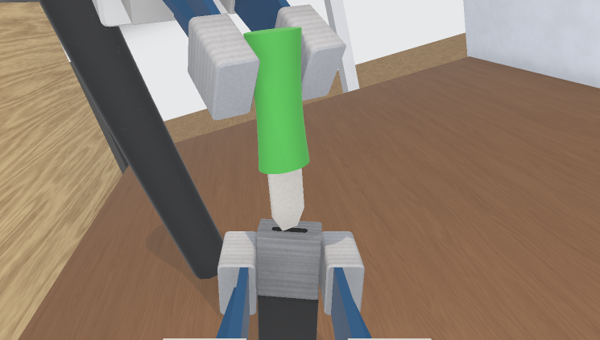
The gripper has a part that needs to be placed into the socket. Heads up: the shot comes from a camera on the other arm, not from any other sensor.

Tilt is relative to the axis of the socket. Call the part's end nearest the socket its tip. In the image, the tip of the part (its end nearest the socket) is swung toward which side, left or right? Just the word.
right

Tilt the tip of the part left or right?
Left

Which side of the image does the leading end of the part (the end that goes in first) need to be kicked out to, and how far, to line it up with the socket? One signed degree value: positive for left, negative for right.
5°

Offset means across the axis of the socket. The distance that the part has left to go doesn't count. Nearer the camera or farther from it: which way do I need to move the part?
Farther from it.

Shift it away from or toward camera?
Away

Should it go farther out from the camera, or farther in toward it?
Farther out from the camera, 1.4 mm.

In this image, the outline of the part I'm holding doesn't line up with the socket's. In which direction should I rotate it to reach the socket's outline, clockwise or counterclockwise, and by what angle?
Clockwise, 36°.

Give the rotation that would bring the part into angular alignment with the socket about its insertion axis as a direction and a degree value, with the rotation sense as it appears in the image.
clockwise 36 deg

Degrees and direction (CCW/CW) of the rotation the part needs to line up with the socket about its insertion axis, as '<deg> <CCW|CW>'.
36 CW
